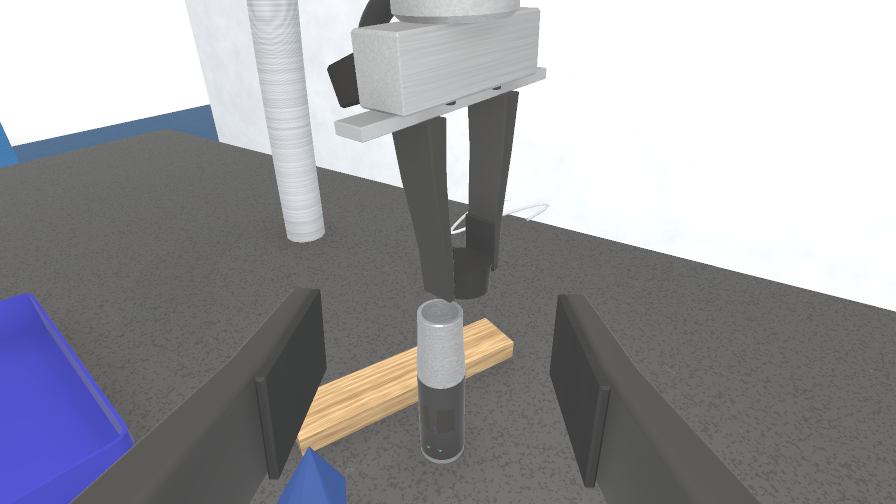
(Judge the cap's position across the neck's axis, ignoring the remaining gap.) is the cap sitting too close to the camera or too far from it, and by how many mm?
too far from the camera, 4.0 mm
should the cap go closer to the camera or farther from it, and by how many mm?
closer to the camera, 4.0 mm
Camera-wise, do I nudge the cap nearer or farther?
nearer
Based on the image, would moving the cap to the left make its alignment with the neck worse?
No
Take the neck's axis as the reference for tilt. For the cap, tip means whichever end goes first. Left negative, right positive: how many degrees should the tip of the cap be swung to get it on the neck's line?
3.7°
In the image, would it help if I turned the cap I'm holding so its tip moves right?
Yes
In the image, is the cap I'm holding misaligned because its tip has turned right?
No
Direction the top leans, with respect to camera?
Away from the camera.
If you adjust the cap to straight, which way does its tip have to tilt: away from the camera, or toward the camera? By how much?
Away from the camera, 3.0 degrees
